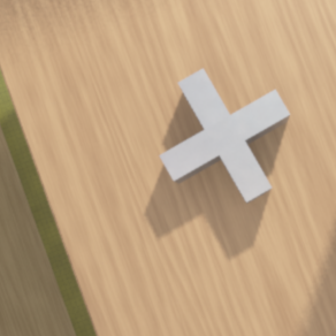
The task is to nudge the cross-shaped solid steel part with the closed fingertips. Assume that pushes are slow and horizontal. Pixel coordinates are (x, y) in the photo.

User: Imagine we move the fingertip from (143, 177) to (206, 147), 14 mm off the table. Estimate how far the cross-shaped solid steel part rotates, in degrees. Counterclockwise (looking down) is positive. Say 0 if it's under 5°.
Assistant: 0
